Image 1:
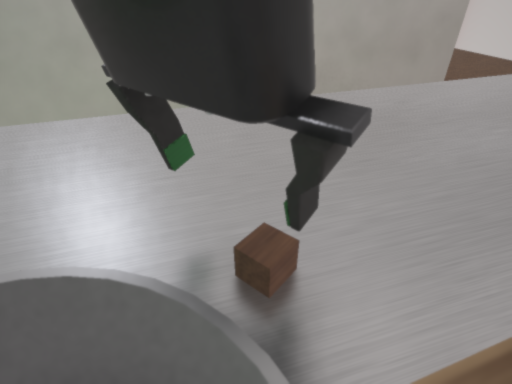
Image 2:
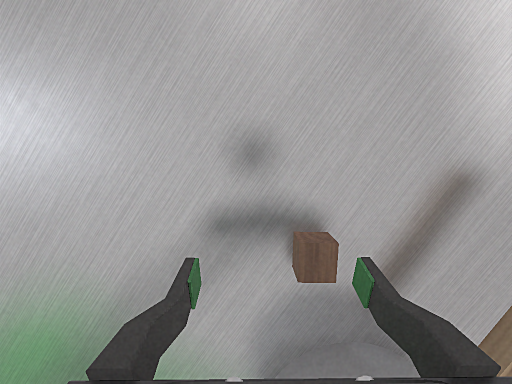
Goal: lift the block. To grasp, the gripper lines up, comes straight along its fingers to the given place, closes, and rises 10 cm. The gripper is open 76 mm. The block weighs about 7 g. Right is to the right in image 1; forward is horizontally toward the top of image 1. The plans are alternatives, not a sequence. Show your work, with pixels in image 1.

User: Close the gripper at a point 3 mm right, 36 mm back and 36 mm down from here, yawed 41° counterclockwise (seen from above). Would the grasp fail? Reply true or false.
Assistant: Open fingertips: (160, 291) and (316, 284)
Their height above the table: 6 mm
Way in: clear.
The fingers overlap it by 15 mm from their tips.
They meet a corner or a slope.
That's too steep for friction to hold.
Answer: true

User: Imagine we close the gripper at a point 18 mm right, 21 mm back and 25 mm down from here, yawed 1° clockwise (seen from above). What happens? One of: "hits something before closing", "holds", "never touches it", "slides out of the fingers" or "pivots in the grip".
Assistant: Open fingertips: (216, 219) and (337, 287)
Their height above the table: 17 mm
Way in: clear.
The fingers overlap it by 7 mm from their tips.
Width at the pads: 22 mm
Once gripped, the pads press on it head-on.
Weight: about 7 g
Center of mass: (266, 258)
The pads can hold that.
Answer: holds

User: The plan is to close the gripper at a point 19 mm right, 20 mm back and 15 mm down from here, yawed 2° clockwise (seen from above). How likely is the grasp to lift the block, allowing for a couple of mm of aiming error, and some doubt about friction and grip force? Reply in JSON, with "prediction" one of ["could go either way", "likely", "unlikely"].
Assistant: Open fingertips: (217, 203) and (341, 271)
Their height above the table: 27 mm
Way in: clear.
Between the pads: nothing. They close 4 mm short of it.
Answer: {"prediction": "unlikely"}

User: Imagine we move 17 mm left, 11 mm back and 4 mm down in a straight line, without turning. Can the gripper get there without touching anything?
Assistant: Path of the gripper's tip: (234, 185) to (199, 204)
Height above the table: 42 mm to 38 mm
Nothing is in the way.
Answer: Yes
